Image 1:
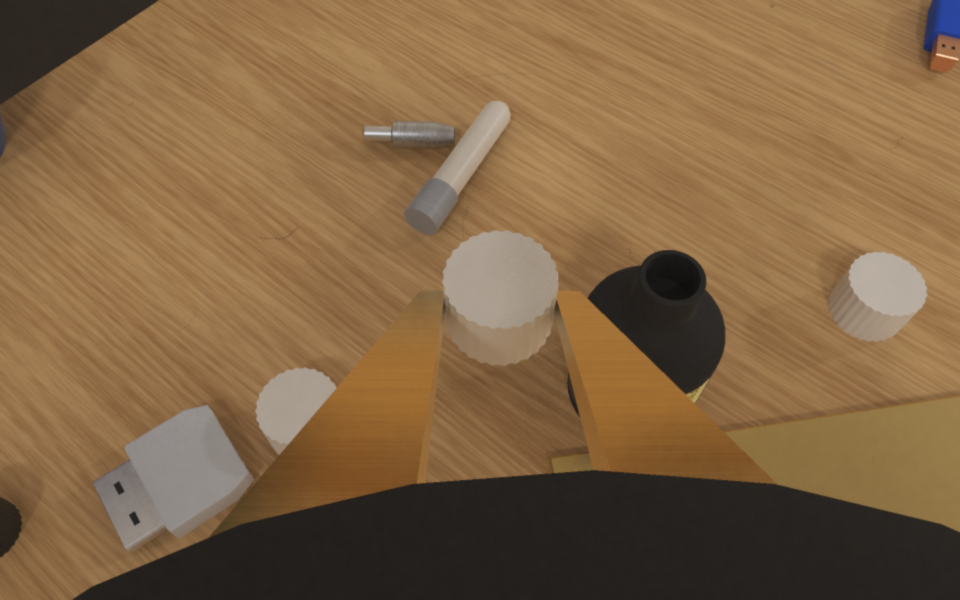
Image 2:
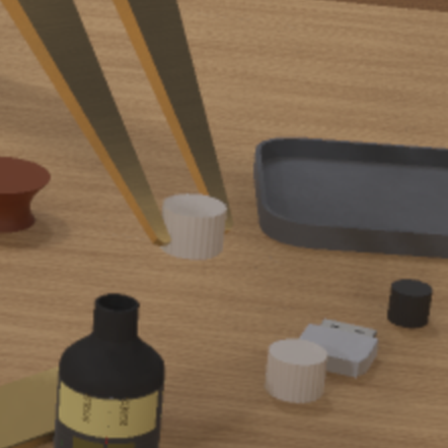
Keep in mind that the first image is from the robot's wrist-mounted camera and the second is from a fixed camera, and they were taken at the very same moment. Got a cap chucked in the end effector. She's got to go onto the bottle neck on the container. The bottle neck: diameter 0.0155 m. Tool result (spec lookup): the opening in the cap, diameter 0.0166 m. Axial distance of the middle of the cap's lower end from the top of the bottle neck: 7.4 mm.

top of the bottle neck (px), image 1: (673, 276)
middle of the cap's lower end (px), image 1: (499, 317)
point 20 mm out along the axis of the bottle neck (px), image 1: (693, 224)
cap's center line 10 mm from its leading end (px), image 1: (500, 293)
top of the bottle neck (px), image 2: (117, 302)
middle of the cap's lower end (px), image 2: (191, 247)
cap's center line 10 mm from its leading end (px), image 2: (193, 221)
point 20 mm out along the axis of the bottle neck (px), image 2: (120, 248)
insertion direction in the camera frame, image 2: [-0.08, 0.91, 0.41]
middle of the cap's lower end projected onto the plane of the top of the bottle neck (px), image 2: (189, 266)
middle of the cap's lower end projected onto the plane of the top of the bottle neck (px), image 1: (498, 334)
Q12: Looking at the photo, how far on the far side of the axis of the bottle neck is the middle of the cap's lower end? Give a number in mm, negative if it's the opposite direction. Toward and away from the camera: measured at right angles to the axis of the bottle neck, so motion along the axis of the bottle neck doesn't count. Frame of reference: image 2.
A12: 36
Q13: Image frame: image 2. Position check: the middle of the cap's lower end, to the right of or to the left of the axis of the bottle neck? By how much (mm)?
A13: 24 mm right
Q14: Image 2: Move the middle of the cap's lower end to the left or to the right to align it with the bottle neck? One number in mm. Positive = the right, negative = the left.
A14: -24
